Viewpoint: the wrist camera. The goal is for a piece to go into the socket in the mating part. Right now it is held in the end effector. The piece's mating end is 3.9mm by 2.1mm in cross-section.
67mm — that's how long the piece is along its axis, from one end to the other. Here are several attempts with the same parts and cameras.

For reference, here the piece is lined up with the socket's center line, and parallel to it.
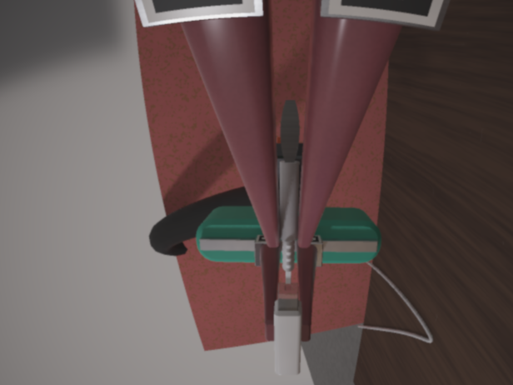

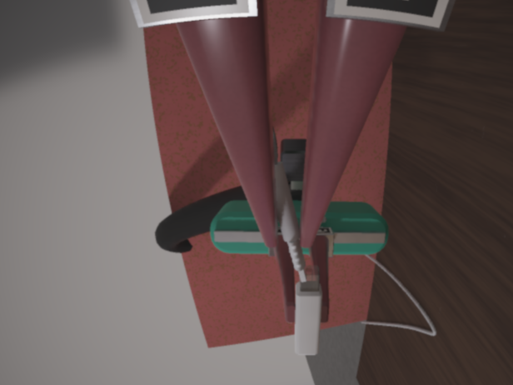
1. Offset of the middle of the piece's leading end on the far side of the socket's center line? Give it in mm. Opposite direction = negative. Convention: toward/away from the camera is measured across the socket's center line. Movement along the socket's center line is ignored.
-10.5
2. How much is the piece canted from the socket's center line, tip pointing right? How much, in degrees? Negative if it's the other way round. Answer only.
15
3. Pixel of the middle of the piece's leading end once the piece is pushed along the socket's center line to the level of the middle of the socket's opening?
(303,280)
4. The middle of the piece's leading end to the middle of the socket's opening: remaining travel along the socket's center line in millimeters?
0.5 mm

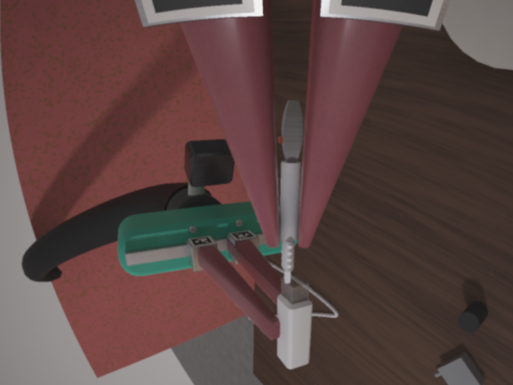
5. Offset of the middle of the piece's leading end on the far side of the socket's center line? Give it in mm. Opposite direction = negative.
-1.9
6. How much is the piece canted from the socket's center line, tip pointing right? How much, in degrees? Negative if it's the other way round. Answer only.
-1
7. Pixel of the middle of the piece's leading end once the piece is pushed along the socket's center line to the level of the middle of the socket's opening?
(287,281)
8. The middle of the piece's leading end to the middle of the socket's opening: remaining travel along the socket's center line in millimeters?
0.2 mm

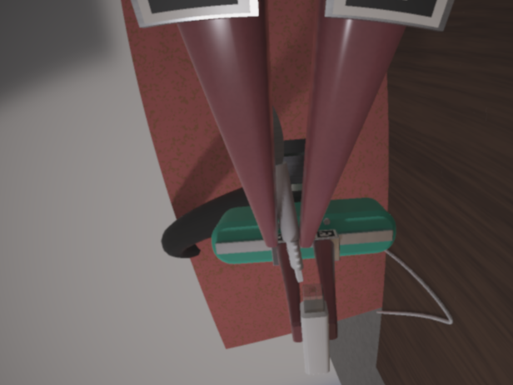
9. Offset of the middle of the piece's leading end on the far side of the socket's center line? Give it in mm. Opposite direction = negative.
1.1
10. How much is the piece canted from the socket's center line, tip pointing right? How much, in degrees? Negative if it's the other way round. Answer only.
6
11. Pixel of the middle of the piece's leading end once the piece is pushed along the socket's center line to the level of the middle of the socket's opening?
(300,288)
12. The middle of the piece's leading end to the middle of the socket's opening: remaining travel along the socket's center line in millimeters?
4.2 mm

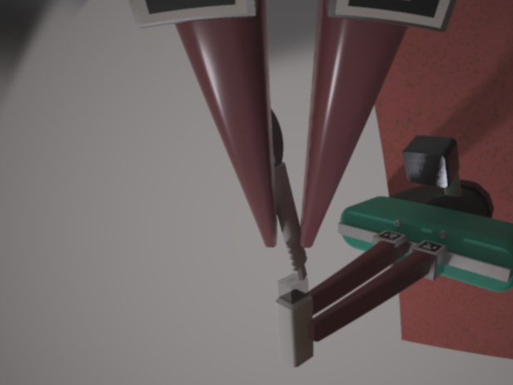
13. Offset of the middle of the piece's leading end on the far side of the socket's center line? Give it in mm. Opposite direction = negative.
0.2
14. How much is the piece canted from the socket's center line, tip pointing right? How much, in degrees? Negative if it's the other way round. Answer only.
10
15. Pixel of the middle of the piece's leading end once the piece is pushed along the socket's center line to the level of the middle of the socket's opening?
(303,278)
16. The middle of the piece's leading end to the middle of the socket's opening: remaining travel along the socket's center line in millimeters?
0.5 mm

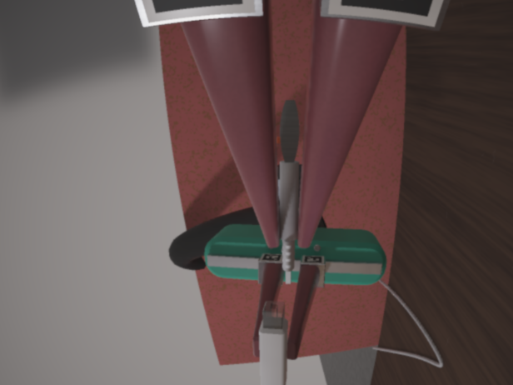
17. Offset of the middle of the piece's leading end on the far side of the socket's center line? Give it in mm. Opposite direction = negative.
-0.9
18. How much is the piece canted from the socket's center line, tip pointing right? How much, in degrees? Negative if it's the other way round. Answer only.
1
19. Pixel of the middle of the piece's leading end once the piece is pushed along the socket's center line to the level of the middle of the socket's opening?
(287,307)
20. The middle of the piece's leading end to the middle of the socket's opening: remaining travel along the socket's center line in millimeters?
11.3 mm

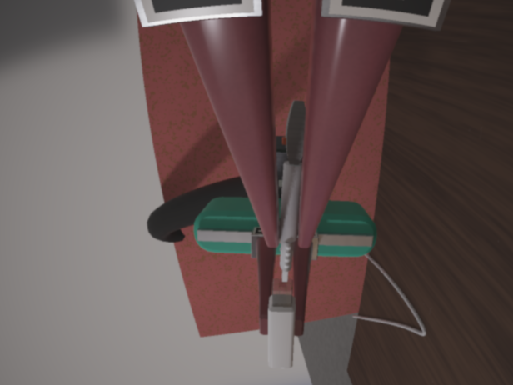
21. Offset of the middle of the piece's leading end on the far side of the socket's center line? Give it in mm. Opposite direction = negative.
-1.4
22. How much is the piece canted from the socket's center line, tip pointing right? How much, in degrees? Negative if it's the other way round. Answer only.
-2
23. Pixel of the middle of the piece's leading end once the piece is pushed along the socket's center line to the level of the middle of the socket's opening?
(284,285)
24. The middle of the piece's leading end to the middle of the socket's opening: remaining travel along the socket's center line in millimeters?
3.0 mm

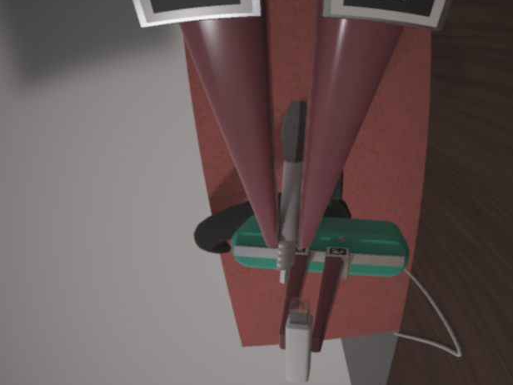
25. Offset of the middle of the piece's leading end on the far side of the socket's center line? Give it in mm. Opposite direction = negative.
-6.4
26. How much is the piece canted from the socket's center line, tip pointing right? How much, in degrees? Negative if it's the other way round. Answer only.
-4
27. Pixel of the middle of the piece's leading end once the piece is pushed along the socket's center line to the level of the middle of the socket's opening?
(284,310)
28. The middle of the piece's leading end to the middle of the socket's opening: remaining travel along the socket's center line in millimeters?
13.5 mm
